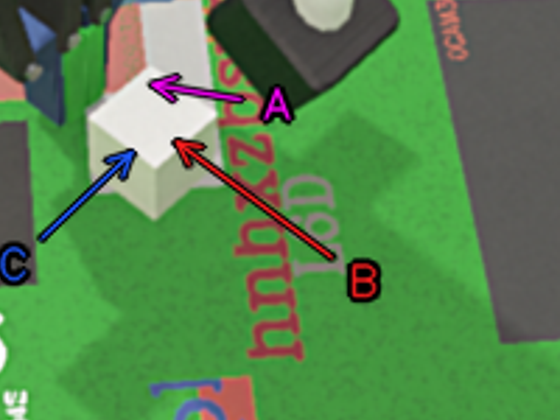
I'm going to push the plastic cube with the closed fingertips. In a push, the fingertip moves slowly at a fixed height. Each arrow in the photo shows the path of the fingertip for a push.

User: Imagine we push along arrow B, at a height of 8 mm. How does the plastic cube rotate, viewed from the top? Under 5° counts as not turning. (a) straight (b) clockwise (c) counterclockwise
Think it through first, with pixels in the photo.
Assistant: The push goes from (331, 257) to (177, 142).
In the photo, it goes mostly left.
The center of mass is at (152, 143). Projected to the push's height, it's at (152, 151).
The push's line passes above the center of mass.
Pushing left, above the center of mass, turns it counterclockwise.
Answer: c
